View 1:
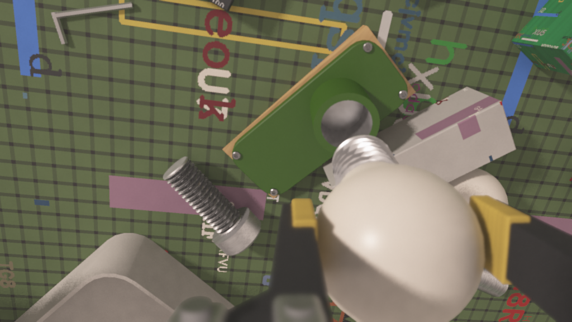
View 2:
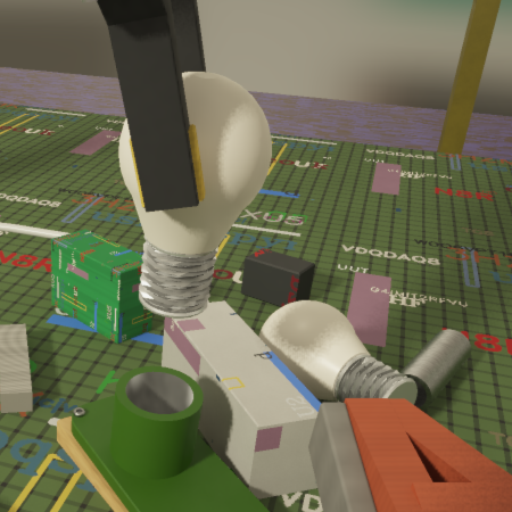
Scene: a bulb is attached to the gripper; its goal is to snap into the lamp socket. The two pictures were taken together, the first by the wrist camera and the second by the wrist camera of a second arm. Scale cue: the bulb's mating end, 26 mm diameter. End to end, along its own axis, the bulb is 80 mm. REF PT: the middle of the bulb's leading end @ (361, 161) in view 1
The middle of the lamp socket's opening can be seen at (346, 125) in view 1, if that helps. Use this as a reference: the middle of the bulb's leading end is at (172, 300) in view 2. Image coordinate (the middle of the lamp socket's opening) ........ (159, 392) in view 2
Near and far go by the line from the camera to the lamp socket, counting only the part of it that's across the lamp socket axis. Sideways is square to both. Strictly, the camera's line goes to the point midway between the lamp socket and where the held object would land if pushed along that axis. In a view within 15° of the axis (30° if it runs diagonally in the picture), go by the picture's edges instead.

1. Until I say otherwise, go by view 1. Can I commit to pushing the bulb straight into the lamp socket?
Yes. It's lined up and straight, so push it straight in.
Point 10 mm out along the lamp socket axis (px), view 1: (349, 132)
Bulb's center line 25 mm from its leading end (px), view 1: (373, 191)
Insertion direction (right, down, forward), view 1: [-0.01, -0.45, 0.90]
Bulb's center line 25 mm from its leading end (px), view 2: (181, 238)
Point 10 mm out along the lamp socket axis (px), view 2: (162, 371)
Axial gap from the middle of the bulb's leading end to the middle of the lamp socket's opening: 4.20 cm
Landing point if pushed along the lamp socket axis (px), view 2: (159, 392)
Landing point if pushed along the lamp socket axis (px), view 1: (346, 125)

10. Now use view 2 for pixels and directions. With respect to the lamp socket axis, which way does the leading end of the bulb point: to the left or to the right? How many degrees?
0°
